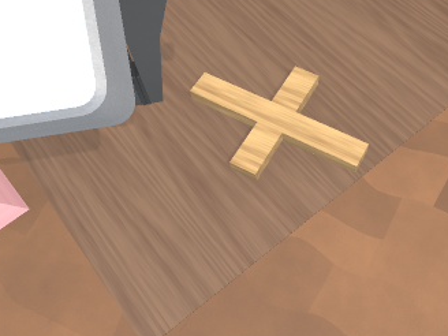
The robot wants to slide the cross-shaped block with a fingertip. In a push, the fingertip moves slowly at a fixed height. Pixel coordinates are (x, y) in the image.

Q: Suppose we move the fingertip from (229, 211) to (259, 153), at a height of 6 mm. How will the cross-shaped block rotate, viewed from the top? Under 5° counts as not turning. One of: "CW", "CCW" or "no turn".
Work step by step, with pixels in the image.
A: In the image, it goes mostly up.
The center of mass is at (276, 120).
The push's line passes through the center of mass.
Pushing up, through the center of mass, slides it with almost no turn.
Answer: no turn
